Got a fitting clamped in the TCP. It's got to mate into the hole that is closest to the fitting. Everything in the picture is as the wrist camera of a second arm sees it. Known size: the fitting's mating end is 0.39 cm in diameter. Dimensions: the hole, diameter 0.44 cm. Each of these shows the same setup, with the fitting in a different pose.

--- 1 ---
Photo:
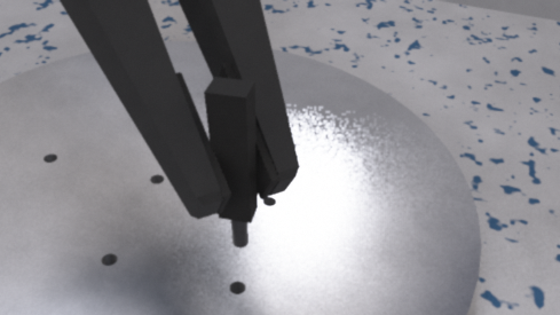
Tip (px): (240, 242)
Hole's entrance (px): (237, 287)
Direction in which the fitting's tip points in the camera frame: [0.00, 0.66, 0.75]
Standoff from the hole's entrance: 18 mm

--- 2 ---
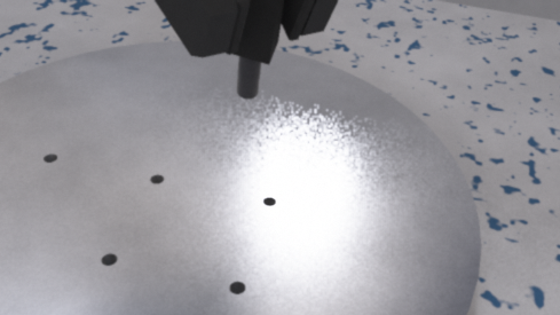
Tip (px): (247, 91)
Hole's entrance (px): (237, 287)
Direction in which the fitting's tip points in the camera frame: [-0.12, 0.44, 0.89]
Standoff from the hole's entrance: 59 mm

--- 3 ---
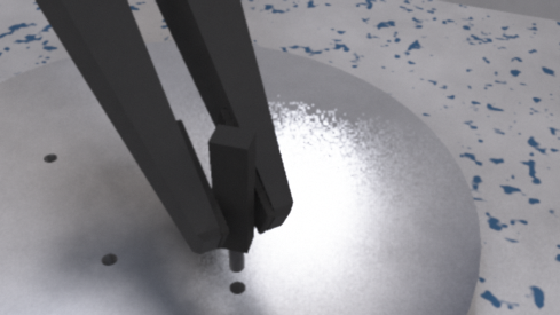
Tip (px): (236, 267)
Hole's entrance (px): (237, 287)
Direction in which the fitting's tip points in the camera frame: [-0.04, 0.61, 0.79]
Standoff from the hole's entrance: 9 mm

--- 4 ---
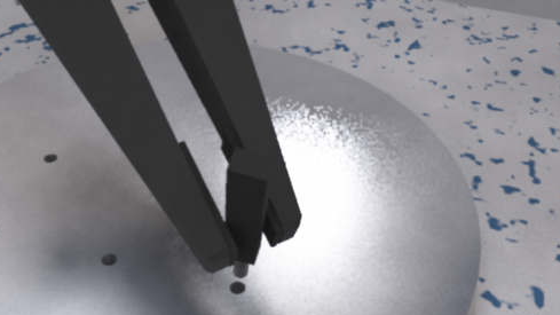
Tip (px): (240, 272)
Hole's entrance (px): (237, 287)
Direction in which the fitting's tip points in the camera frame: [-0.11, 0.49, 0.86]
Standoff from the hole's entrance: 8 mm
